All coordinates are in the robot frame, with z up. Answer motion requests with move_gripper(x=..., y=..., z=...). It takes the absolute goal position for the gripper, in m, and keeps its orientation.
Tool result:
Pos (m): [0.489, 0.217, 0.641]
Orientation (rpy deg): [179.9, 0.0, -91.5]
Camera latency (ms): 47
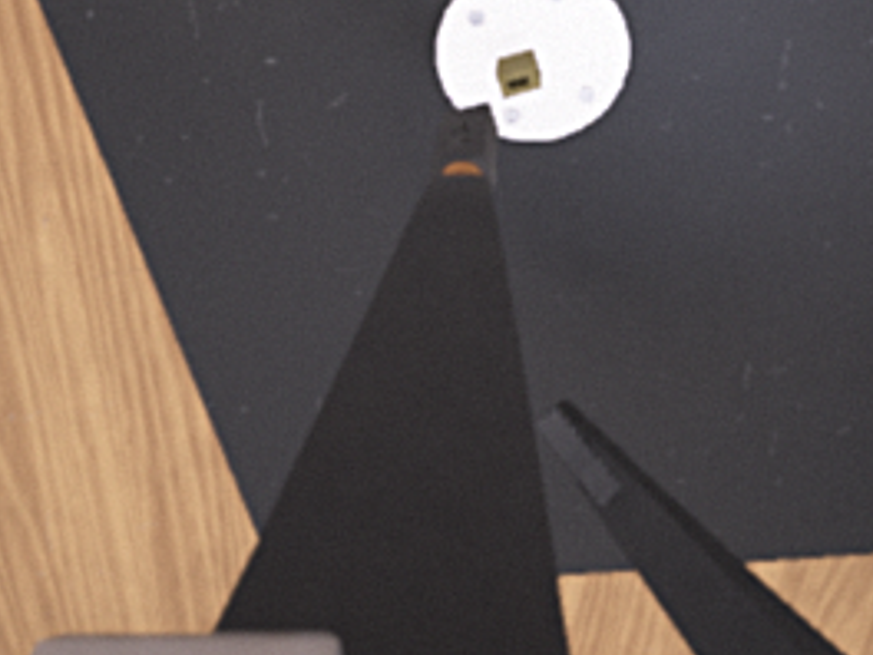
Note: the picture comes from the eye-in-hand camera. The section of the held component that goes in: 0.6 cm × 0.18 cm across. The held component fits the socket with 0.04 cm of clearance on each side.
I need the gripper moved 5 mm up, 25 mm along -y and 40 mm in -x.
move_gripper(x=0.449, y=0.192, z=0.646)
